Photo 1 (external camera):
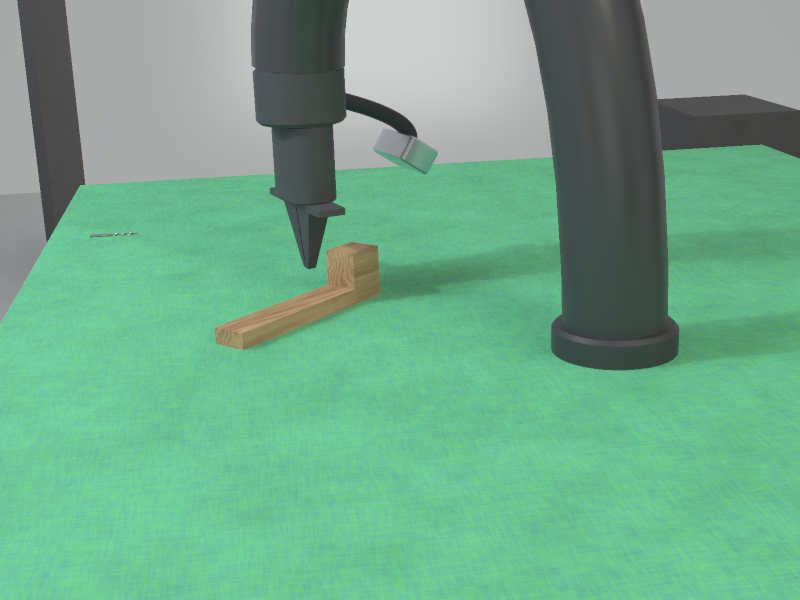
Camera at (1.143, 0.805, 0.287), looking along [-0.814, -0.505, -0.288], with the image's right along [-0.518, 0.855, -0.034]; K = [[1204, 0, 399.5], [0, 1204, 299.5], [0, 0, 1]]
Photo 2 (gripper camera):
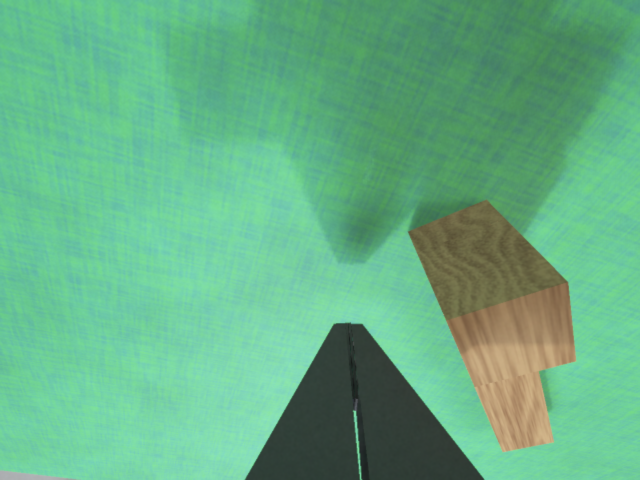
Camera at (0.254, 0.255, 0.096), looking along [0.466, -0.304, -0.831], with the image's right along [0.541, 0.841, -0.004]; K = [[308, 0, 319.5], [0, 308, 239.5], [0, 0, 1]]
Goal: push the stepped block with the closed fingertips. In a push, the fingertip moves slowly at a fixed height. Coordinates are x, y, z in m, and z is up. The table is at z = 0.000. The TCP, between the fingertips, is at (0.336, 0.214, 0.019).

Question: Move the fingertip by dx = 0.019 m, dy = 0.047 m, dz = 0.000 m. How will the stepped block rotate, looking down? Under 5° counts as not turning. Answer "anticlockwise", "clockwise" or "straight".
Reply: clockwise
